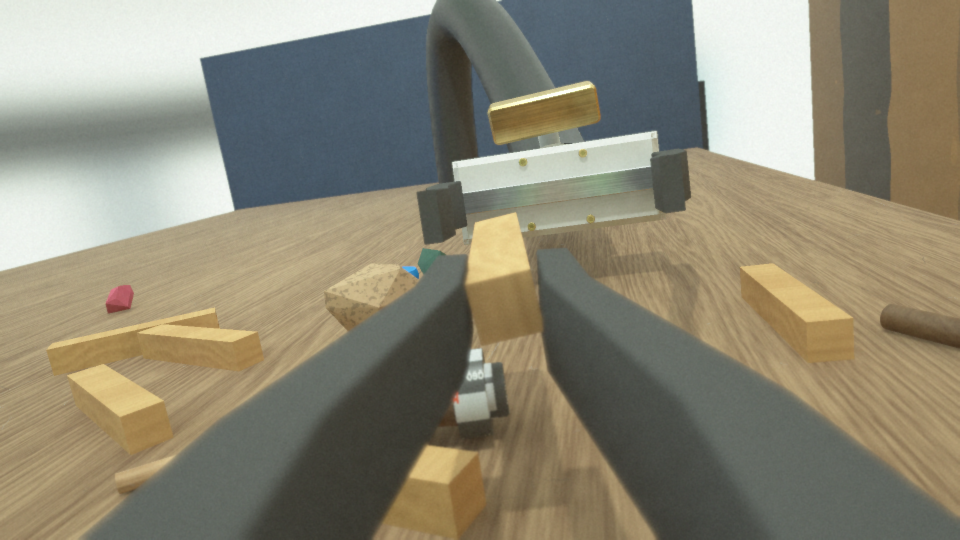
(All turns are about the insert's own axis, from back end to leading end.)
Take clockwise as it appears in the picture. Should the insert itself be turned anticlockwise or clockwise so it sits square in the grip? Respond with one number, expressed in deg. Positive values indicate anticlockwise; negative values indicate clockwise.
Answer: -10

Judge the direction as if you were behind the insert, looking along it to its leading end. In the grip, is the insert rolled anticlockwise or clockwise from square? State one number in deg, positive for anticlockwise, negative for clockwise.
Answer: 10

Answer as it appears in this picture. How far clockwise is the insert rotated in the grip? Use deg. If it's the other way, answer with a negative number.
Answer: -10
